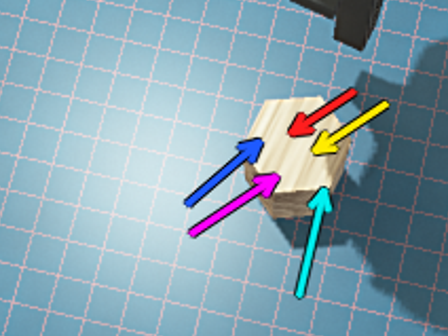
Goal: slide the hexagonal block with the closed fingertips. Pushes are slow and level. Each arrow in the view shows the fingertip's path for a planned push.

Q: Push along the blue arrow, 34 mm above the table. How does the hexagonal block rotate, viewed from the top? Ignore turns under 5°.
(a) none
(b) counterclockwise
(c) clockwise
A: c
